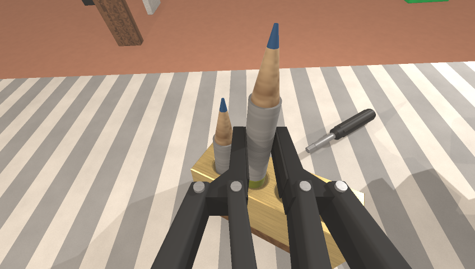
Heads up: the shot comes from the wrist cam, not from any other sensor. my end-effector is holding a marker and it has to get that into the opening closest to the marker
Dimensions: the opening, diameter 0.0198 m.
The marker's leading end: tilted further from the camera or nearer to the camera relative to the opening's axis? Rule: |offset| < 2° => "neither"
neither
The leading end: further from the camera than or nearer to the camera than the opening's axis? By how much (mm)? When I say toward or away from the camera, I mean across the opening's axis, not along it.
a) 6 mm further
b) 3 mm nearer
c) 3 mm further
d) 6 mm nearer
b
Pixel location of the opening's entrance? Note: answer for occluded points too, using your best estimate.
x=255, y=177
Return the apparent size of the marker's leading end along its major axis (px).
19 px
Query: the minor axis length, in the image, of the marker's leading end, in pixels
16 px
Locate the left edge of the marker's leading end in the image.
x=243, y=177
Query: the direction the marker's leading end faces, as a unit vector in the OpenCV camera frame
[-0.02, 0.71, 0.70]
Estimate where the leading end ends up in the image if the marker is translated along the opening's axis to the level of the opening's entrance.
x=253, y=180
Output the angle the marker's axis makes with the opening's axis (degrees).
0°
